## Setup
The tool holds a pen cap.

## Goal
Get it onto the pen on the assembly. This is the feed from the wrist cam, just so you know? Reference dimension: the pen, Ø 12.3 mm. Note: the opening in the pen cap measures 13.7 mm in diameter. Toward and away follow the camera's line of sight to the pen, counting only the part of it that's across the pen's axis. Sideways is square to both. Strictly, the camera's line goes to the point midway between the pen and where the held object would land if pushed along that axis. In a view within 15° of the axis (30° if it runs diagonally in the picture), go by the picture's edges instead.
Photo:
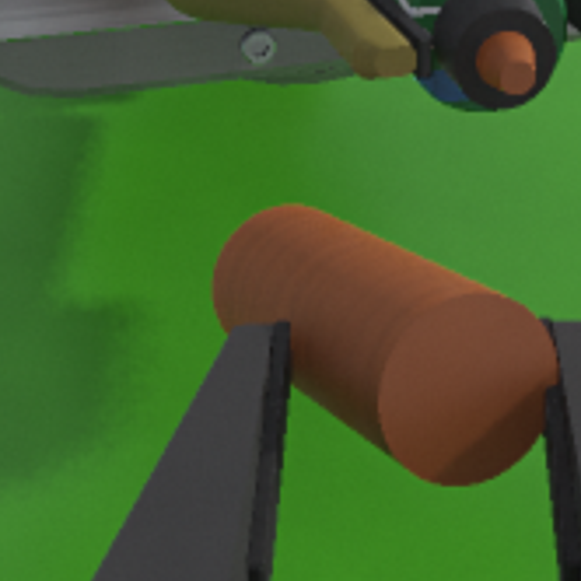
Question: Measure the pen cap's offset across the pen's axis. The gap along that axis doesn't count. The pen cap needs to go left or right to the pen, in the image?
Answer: Right
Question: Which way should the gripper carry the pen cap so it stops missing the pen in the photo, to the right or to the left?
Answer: It should carry it to the right.
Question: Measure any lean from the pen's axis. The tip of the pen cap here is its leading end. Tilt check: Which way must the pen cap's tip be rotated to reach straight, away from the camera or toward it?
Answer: The tip must be rotated 4.6° toward the camera.
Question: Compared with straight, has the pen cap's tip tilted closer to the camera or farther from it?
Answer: Farther from the camera.
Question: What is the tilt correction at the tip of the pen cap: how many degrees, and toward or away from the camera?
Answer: 4.6° toward the camera
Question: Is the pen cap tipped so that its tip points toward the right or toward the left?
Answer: Its tip points toward the left.
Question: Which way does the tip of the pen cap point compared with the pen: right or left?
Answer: Left
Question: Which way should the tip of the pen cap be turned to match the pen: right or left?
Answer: Right
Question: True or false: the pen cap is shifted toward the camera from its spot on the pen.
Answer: False
